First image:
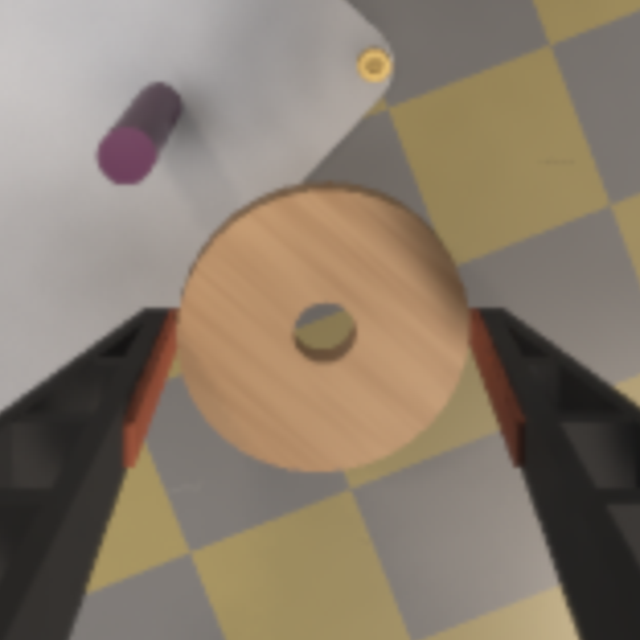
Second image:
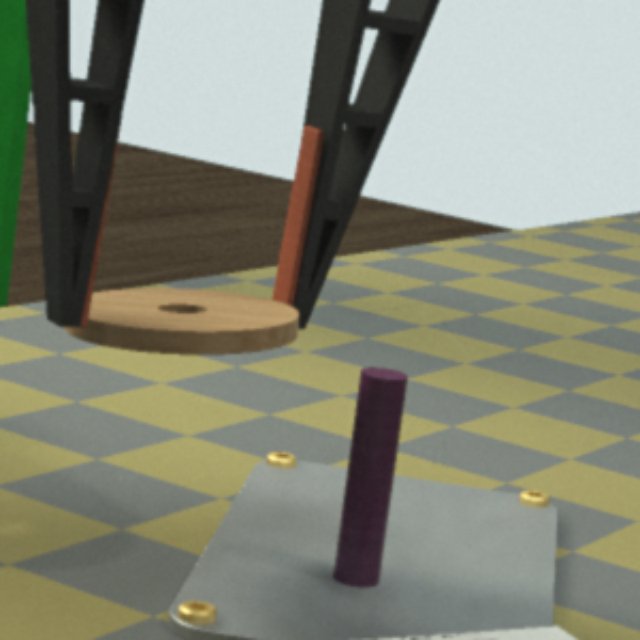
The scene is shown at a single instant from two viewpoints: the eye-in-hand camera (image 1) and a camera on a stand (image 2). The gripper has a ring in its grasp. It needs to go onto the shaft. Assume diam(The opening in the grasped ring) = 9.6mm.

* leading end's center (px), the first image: [322, 319]
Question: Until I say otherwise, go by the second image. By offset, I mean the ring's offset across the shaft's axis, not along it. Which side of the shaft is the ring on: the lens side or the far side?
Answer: the far side
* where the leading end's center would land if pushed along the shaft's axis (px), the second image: [179, 345]
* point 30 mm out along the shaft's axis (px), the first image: [90, 212]
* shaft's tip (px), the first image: [126, 156]
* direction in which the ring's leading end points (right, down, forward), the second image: [-0.06, 0.99, 0.10]
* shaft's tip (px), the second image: [384, 373]
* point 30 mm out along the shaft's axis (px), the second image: [405, 219]
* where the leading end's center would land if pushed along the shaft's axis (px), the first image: [322, 313]
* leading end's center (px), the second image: [181, 331]
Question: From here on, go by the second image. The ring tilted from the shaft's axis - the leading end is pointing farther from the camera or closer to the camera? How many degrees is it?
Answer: closer, 1 degree
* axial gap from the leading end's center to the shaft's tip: 2.7 mm
